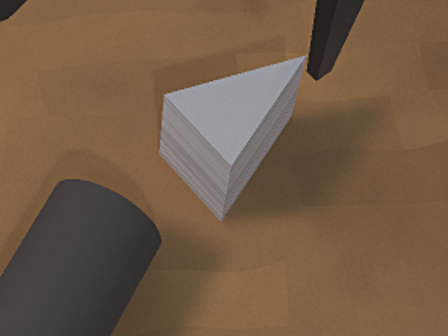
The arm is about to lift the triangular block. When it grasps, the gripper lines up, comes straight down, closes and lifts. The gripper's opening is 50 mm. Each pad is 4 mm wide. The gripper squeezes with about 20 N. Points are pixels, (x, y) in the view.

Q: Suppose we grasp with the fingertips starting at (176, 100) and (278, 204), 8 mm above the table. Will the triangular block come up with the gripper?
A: Yes
